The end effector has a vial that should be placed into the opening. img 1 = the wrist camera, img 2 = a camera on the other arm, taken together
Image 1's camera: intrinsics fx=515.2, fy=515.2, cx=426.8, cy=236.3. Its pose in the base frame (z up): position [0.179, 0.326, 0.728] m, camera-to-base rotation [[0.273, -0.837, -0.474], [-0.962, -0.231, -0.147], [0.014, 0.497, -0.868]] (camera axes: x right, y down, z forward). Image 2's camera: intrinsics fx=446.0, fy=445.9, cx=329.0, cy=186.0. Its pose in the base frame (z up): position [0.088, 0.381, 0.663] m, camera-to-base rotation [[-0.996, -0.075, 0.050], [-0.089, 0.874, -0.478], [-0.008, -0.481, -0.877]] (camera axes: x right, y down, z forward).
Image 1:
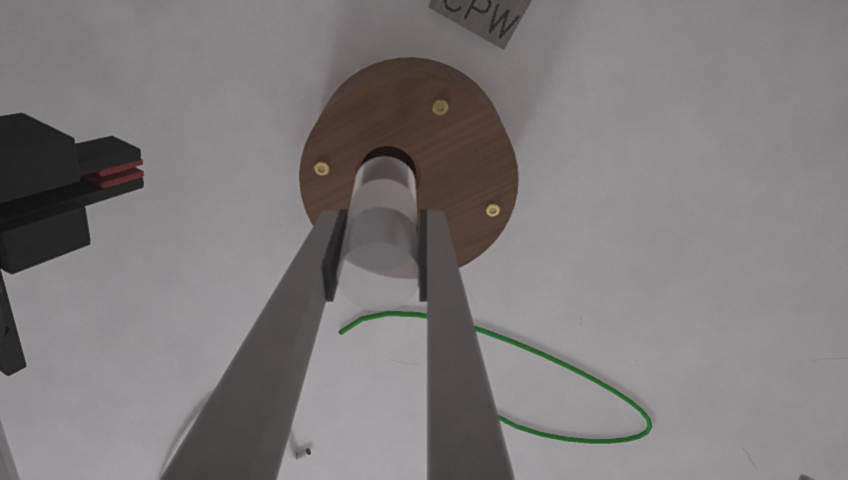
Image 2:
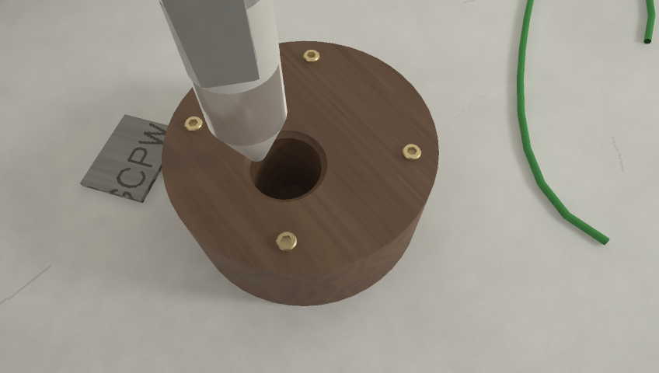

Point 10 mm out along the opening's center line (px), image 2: [281, 144]
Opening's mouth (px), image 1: [387, 174]

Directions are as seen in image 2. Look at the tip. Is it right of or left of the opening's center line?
Left

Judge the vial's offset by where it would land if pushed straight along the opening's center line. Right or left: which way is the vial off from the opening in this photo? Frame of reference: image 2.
It's off to the left.
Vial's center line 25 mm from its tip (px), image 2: [240, 88]
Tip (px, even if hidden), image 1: [386, 164]
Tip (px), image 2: [257, 154]
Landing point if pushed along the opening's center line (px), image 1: [387, 156]
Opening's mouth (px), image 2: [285, 164]
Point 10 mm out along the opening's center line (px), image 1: [386, 186]
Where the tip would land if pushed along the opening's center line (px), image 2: [261, 168]

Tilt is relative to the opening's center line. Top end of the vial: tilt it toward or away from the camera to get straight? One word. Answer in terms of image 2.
toward

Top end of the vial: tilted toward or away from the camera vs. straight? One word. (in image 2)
away
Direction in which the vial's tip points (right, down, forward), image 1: [-0.04, -0.50, 0.86]

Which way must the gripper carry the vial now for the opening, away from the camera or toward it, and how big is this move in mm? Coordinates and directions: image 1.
Away from the camera, 6.7 mm.

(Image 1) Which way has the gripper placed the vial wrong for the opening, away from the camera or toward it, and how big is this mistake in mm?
Toward the camera, 6.7 mm.
